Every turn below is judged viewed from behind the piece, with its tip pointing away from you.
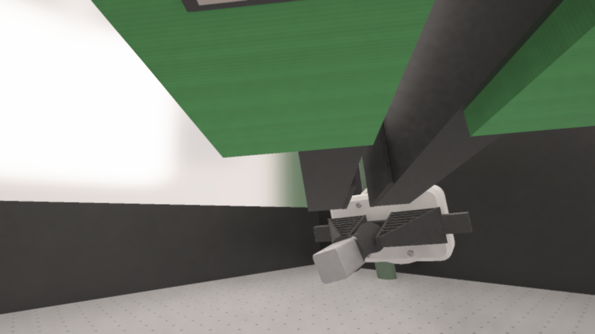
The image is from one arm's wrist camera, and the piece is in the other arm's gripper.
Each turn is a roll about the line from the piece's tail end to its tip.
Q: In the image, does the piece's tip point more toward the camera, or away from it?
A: Toward
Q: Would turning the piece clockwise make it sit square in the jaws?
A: No
